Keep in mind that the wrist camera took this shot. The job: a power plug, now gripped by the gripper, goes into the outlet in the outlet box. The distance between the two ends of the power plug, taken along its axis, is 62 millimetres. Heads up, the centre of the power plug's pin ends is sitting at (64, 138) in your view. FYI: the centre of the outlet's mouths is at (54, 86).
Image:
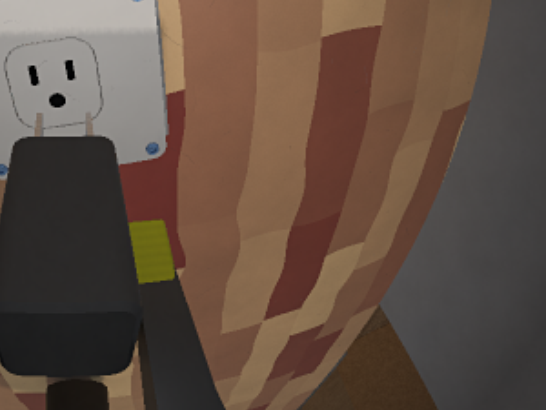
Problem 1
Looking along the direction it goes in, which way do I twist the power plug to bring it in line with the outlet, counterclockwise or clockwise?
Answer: Twist it 9° counterclockwise.
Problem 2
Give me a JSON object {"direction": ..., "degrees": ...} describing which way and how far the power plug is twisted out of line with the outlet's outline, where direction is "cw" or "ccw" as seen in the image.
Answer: {"direction": "cw", "degrees": 9}
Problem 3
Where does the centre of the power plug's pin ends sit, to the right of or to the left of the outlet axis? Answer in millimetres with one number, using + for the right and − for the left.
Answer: 3
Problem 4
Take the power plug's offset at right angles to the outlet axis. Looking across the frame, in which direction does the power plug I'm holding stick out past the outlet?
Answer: To the right.
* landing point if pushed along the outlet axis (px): (64, 81)
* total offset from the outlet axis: 4 mm
